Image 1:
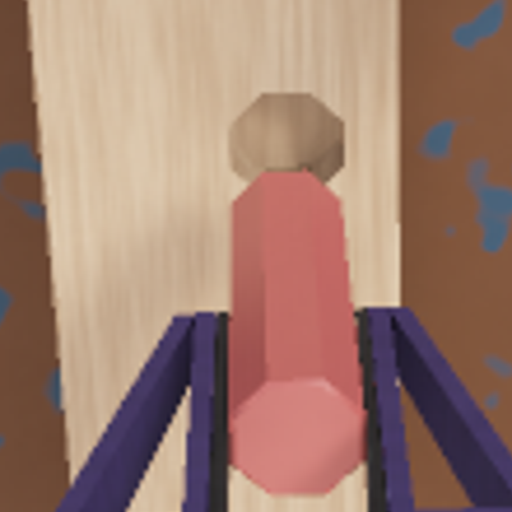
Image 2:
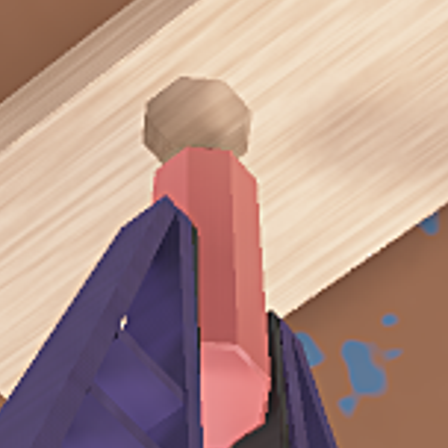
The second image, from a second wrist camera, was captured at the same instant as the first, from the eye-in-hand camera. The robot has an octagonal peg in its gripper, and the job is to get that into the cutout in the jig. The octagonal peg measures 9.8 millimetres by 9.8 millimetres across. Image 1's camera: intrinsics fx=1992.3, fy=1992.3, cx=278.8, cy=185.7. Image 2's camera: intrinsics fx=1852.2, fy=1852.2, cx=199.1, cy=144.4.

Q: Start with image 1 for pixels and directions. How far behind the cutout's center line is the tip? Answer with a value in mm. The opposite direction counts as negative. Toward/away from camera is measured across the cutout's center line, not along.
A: 0.4
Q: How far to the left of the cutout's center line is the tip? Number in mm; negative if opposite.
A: 0.4
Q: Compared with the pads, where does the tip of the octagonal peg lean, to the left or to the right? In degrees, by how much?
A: left, 0.6°
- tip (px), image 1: (286, 220)
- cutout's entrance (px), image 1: (287, 146)
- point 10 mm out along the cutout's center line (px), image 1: (289, 191)
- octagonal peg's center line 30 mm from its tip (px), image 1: (295, 395)
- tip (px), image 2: (203, 192)
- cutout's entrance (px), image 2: (197, 127)
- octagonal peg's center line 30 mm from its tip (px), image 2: (204, 355)
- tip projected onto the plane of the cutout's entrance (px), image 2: (202, 127)
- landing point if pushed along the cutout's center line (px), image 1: (283, 150)
